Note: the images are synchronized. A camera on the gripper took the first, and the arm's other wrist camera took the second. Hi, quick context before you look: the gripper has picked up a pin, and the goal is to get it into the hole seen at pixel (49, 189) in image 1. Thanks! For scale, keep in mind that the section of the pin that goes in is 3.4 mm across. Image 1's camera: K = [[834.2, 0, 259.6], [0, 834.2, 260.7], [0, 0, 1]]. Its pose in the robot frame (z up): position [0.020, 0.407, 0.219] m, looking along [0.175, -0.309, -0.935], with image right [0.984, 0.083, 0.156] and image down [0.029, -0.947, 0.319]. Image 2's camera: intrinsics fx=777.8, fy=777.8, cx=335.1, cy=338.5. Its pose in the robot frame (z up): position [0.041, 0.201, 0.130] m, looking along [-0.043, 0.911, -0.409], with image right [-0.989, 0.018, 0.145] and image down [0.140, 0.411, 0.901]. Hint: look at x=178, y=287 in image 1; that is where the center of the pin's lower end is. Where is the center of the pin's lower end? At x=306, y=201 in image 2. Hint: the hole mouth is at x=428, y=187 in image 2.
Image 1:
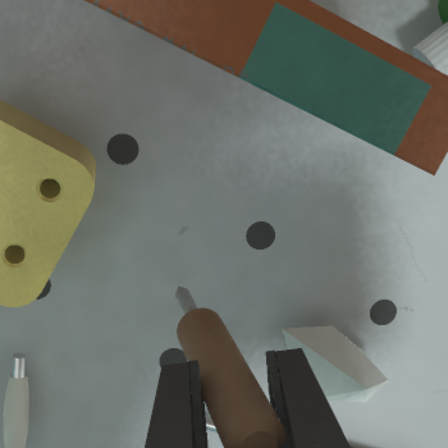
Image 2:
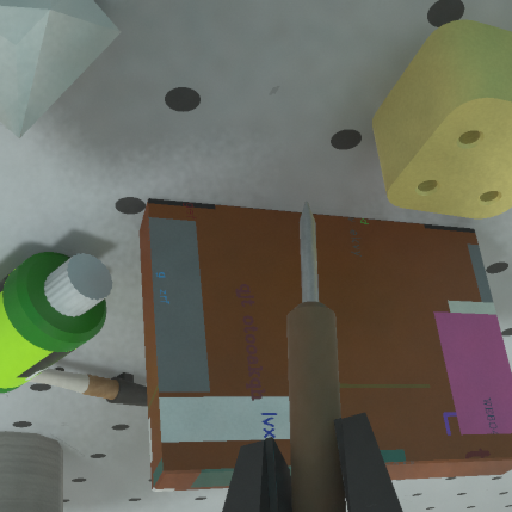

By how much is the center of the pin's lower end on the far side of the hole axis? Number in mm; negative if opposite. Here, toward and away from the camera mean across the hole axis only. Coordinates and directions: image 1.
19.4
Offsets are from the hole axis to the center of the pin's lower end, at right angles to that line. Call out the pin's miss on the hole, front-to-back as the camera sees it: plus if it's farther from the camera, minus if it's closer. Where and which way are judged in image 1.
+19.4 mm
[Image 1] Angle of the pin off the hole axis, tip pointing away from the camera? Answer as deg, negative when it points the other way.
1
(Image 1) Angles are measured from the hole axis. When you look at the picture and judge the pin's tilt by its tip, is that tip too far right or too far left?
The tip is too far left.
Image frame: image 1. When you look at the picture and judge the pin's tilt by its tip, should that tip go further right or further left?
The tip should go further right.
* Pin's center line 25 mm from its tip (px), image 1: x=198, y=326
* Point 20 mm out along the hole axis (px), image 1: x=42, y=211
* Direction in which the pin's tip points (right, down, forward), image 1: [-0.25, -0.30, 0.92]
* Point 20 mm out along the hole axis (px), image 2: x=444, y=258
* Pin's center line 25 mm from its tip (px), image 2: x=310, y=307
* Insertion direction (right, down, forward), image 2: [-0.14, -0.90, 0.41]
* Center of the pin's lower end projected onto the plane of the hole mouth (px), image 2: x=299, y=154
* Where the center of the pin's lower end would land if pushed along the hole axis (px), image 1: x=175, y=269
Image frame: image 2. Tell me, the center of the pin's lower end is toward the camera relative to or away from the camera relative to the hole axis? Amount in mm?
Toward, 23.1 mm
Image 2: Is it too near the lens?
Yes
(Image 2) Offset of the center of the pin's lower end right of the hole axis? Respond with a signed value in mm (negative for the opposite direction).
-27.6
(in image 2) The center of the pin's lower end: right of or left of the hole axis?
Left
